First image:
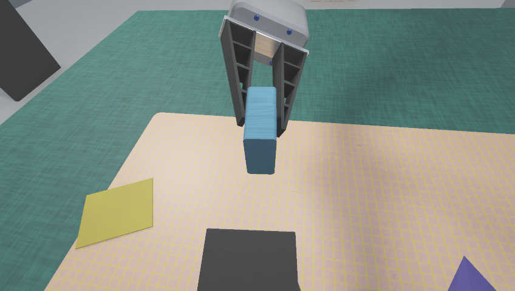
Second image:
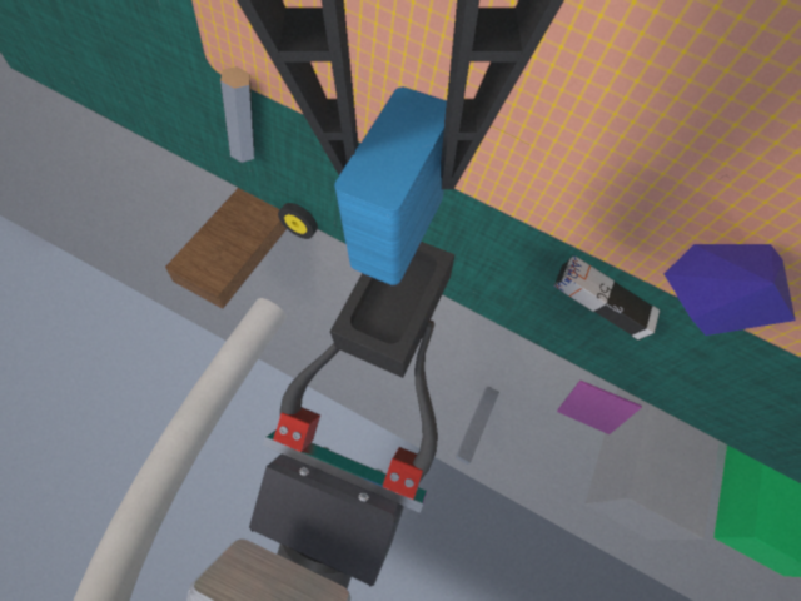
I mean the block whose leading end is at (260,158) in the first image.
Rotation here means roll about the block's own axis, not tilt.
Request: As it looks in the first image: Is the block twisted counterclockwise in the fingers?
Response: yes
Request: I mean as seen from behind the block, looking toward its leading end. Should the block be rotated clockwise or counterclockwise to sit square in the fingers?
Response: counterclockwise
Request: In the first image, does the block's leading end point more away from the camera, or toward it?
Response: toward
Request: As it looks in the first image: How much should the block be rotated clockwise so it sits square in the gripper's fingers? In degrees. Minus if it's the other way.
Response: 25
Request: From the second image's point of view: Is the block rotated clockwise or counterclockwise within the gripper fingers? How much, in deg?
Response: clockwise, 25 degrees
